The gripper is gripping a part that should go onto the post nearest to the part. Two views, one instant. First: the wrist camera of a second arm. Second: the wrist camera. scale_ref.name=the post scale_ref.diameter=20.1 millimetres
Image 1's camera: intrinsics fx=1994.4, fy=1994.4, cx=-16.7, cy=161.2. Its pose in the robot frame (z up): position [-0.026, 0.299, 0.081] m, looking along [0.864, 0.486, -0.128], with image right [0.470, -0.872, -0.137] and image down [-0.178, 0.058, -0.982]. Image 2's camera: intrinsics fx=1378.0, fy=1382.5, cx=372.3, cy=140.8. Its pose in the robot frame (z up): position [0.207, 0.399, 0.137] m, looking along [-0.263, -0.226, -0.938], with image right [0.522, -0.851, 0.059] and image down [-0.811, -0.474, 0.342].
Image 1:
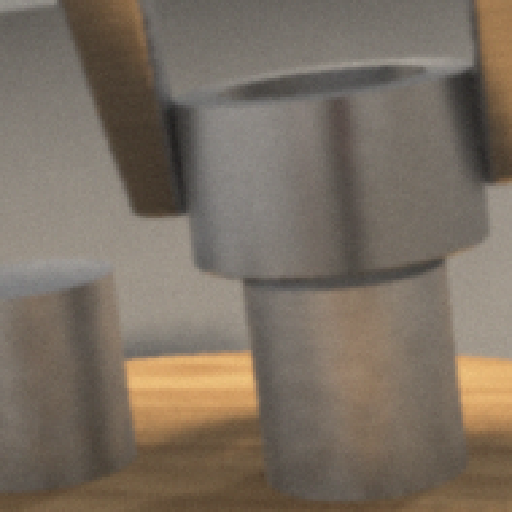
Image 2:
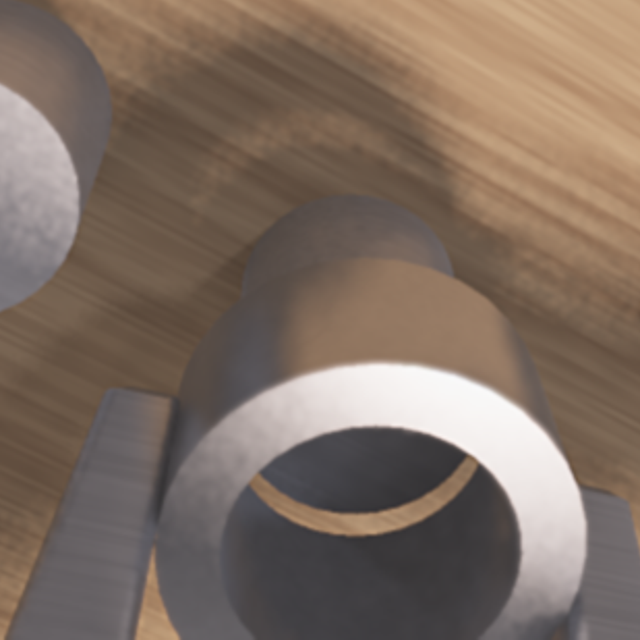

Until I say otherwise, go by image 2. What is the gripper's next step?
It's lined up and straight, so guide it straight on.
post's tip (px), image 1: [342, 267]
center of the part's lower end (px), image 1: [340, 247]
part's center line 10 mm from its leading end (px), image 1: [328, 148]
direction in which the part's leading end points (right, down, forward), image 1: [0.14, 0.98, 0.13]
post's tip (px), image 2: [359, 408]
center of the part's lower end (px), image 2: [360, 425]
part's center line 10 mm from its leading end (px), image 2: [366, 499]
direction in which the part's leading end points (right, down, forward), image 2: [-0.06, -0.34, 0.94]
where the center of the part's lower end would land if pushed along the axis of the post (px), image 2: [358, 410]
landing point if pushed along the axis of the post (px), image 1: [342, 268]

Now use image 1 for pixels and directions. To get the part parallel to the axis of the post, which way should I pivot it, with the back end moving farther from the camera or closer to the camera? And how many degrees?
0°
